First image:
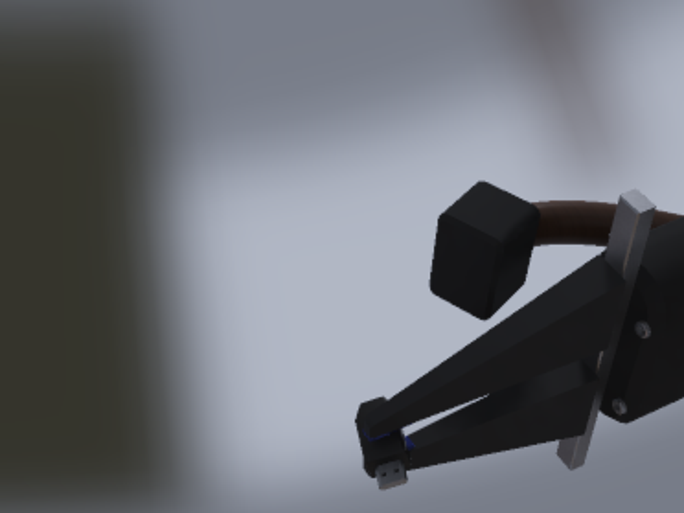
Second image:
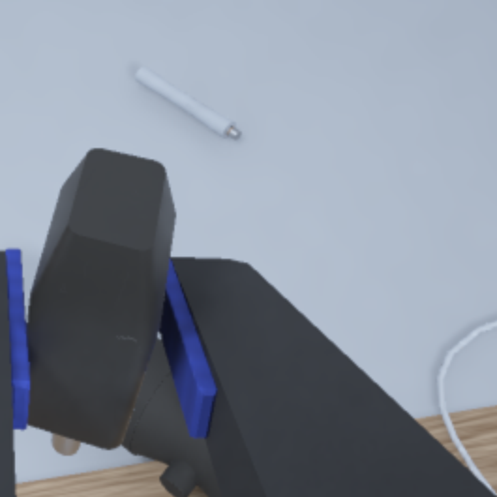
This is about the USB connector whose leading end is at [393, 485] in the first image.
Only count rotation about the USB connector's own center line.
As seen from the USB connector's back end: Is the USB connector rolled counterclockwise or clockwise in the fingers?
Clockwise
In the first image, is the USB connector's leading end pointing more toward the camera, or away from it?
Toward
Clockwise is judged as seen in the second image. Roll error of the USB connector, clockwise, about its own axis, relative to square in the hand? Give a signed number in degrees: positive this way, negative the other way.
15.6
